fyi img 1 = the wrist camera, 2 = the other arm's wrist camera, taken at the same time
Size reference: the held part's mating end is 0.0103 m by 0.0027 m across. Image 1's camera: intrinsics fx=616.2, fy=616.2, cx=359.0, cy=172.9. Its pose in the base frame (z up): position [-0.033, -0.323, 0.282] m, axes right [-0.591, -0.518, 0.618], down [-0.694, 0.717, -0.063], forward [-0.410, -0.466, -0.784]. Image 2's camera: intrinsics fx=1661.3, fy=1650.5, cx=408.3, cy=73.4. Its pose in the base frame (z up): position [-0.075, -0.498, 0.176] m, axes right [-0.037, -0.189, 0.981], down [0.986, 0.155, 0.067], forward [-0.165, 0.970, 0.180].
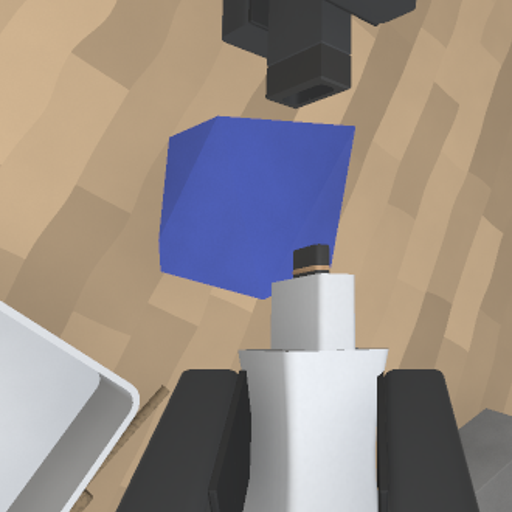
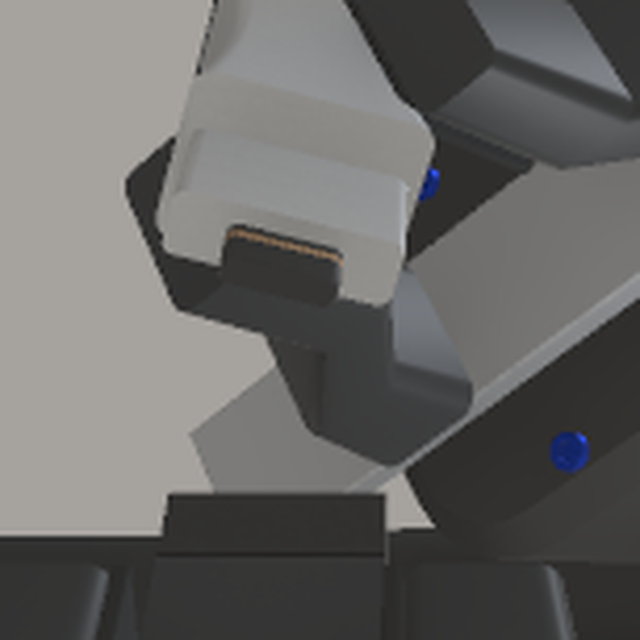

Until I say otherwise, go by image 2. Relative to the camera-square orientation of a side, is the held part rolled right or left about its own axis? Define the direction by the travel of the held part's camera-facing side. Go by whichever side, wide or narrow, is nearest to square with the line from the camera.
Right
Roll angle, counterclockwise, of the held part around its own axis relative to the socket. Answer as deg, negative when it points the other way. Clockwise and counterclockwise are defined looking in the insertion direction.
16
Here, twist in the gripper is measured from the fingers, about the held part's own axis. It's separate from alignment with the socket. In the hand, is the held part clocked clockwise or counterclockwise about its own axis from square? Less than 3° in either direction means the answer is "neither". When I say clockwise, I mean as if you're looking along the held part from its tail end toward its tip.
Clockwise
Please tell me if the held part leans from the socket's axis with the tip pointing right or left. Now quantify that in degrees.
Left, 1°
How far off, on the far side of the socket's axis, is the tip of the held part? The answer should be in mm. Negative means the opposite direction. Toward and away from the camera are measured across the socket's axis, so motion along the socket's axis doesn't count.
-3
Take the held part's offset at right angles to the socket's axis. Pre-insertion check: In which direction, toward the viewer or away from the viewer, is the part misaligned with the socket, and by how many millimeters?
Toward the viewer, 3 mm
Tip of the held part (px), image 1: [310, 247]
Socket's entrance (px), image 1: [307, 95]
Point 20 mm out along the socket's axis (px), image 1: [305, 204]
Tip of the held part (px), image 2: [278, 283]
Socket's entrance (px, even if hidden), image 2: [279, 529]
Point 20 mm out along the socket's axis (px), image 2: [297, 361]
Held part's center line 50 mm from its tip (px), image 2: [315, 35]
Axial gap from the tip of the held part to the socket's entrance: 27 mm
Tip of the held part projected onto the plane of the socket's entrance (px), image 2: [250, 494]
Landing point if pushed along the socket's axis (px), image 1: [313, 102]
